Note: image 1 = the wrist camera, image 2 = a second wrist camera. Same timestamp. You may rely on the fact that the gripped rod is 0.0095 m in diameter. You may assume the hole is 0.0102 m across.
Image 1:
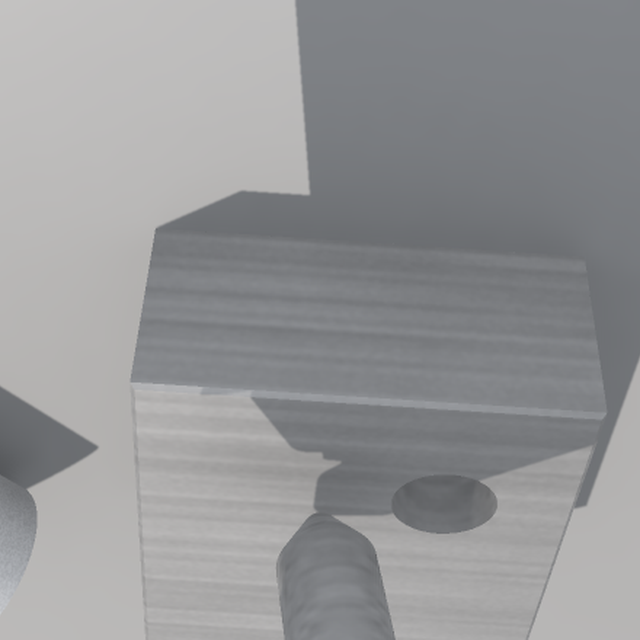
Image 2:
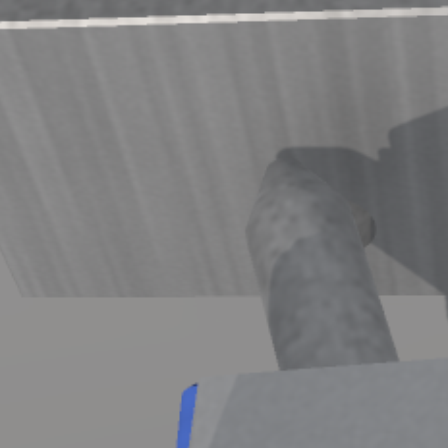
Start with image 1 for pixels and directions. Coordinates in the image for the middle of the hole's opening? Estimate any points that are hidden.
(444, 504)
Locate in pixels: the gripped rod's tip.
(319, 524)
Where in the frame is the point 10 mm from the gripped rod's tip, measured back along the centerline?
(332, 598)
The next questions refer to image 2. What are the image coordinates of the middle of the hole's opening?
(322, 227)
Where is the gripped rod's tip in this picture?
(282, 166)
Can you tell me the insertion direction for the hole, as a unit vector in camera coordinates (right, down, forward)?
[0.07, -0.68, 0.73]
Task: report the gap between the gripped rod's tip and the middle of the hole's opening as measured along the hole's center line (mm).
1.6 mm
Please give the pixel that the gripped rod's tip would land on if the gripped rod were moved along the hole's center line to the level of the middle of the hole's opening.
(283, 152)
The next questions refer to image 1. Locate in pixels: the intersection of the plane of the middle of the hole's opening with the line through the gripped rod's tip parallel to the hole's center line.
(320, 510)
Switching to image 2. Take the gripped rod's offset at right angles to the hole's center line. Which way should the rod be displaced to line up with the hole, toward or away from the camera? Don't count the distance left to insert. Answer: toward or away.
away
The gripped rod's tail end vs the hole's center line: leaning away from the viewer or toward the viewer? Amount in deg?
Away, 5°
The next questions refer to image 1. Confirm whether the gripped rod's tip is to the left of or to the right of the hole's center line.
Left
